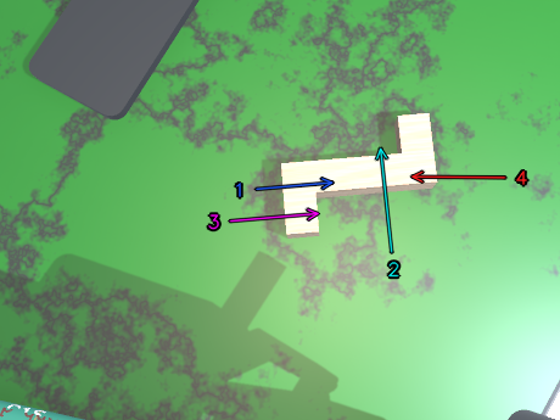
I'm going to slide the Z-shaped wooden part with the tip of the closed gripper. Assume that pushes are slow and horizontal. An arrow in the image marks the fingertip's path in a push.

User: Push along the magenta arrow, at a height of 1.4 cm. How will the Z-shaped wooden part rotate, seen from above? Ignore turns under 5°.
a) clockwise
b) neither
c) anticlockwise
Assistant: c
